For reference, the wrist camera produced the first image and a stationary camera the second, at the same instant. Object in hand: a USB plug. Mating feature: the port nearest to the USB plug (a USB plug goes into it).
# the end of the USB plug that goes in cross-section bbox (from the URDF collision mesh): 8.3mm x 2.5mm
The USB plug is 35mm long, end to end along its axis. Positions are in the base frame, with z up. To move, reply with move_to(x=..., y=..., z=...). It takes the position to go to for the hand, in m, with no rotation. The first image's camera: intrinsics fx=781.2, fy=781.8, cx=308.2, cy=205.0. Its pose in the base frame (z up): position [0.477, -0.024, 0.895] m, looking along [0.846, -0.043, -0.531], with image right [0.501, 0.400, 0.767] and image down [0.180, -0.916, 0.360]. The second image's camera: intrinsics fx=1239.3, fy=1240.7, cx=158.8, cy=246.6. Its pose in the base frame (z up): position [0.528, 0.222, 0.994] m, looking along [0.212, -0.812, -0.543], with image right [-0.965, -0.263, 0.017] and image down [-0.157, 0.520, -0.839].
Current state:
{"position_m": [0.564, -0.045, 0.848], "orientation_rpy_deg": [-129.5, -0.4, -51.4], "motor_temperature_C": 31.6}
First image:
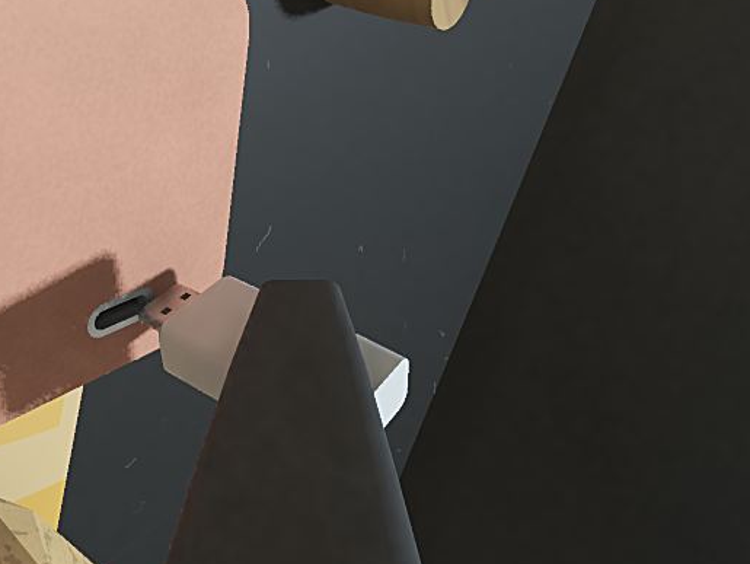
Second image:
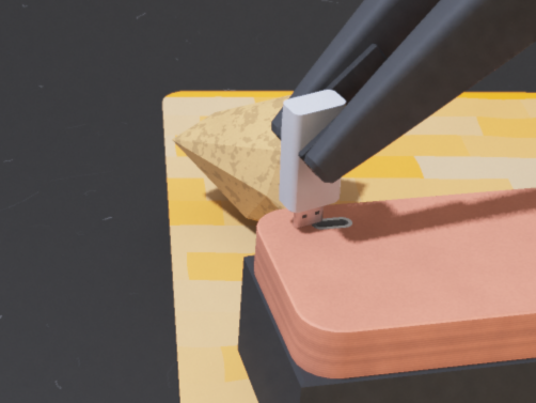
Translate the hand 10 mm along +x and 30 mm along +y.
move_to(x=0.574, y=-0.015, z=0.848)
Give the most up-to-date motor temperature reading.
31.6 C
